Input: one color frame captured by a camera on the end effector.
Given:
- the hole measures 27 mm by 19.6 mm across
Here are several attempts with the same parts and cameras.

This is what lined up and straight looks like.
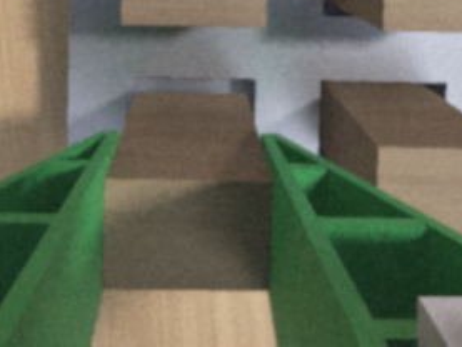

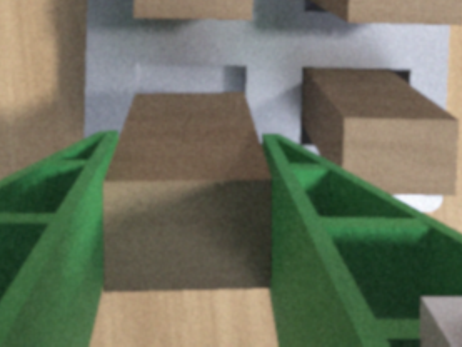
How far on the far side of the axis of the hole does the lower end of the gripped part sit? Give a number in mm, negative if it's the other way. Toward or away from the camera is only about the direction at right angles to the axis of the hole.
-1.9
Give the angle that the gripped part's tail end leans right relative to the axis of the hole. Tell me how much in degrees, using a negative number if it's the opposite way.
0

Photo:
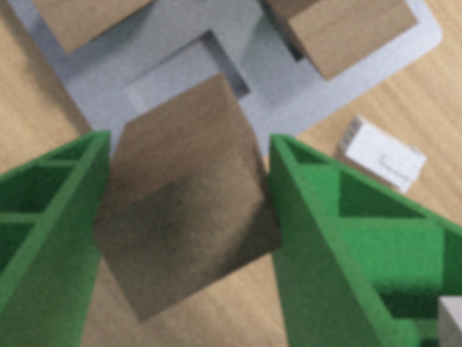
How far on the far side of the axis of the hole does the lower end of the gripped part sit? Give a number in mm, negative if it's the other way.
0.1
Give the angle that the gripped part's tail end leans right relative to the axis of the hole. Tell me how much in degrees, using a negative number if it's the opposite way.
0

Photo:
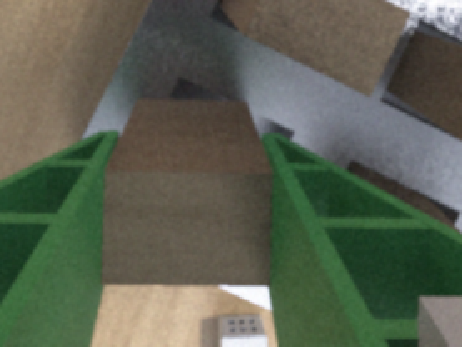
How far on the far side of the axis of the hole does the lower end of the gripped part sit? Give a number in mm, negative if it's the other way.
-3.5
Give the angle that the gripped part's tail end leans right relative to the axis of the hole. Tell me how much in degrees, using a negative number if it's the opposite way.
-3

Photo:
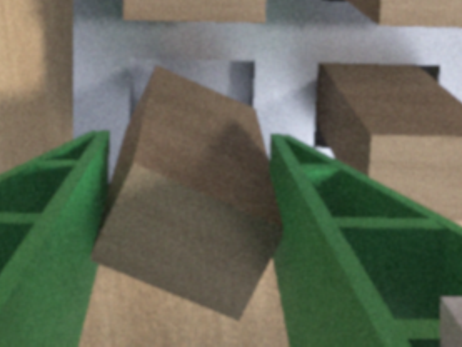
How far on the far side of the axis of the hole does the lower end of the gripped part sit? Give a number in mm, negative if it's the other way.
0.3
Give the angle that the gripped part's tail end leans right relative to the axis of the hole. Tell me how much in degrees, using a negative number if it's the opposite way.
0

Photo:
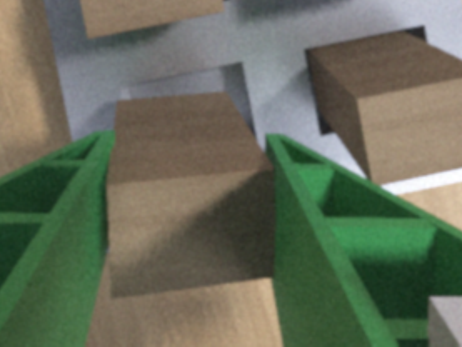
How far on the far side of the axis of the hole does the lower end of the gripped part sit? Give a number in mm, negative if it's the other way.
0.8
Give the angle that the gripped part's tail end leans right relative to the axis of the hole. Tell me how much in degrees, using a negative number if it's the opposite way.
7

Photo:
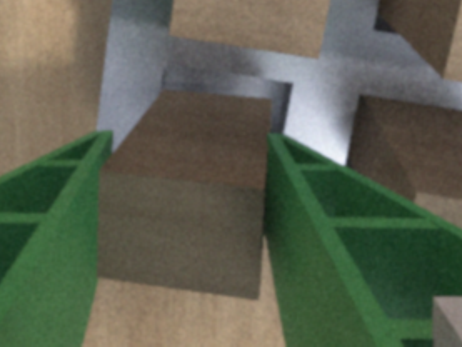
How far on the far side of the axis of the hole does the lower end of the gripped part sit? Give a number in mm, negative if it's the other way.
1.6
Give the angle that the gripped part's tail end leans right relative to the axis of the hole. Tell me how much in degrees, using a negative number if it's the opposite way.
-6

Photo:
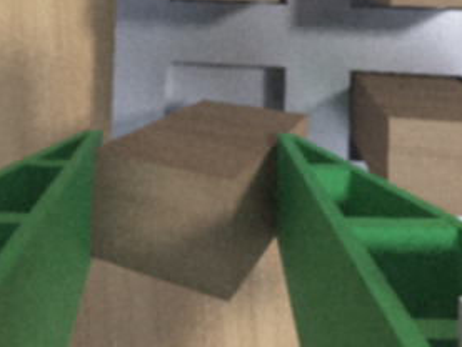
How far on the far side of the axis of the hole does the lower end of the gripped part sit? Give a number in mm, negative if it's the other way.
2.5
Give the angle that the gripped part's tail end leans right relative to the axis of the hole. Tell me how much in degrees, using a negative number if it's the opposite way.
-18
